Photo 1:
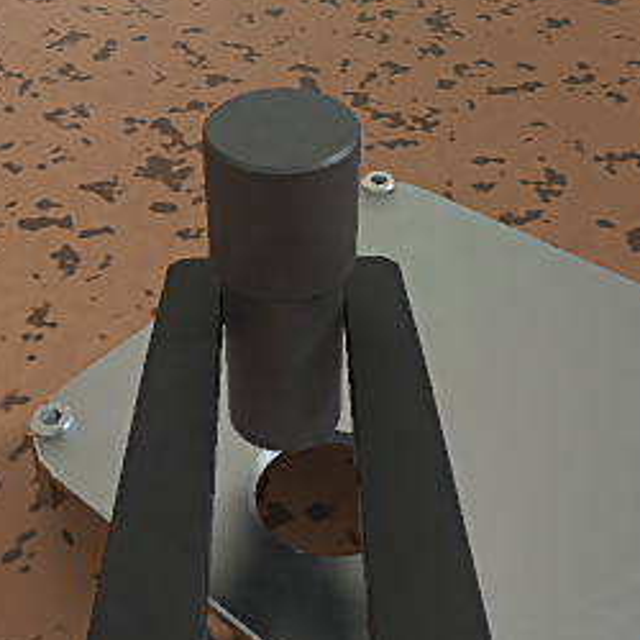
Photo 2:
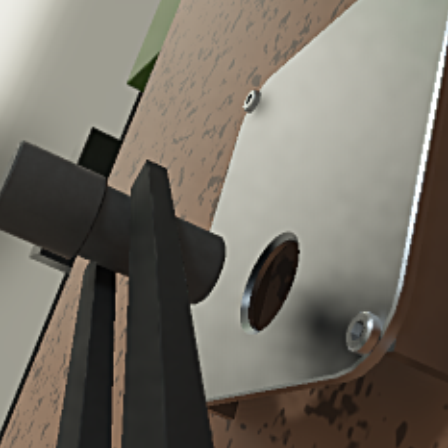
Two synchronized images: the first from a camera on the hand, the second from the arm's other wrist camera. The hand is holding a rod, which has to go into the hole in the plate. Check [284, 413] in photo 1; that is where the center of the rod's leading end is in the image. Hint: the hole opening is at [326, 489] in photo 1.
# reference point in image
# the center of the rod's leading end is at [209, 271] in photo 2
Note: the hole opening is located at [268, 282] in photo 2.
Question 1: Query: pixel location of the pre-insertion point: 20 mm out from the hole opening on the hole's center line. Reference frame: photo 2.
[176, 241]

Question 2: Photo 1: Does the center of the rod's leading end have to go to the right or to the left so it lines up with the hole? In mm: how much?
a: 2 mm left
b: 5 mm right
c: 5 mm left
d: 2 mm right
b

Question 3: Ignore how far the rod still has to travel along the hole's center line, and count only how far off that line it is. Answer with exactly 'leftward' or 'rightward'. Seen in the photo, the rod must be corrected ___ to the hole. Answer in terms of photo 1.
rightward

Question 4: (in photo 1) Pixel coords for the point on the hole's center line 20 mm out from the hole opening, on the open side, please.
[328, 380]

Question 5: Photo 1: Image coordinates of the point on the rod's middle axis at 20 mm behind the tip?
[283, 295]

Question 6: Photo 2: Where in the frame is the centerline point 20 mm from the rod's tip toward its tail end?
[118, 231]

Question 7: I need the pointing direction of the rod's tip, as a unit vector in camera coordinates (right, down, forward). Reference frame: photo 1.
[0.04, 0.81, 0.58]

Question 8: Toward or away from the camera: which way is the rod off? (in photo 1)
Away from the camera

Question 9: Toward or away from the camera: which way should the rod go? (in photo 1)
Toward the camera

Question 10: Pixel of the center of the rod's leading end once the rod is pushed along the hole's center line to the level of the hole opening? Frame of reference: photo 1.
[285, 462]

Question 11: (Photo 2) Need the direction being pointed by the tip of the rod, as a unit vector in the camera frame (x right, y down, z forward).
[0.89, 0.40, 0.21]

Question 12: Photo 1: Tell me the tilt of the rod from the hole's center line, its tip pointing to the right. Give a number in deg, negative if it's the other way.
0

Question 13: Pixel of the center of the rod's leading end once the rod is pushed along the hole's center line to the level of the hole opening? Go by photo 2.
[251, 290]
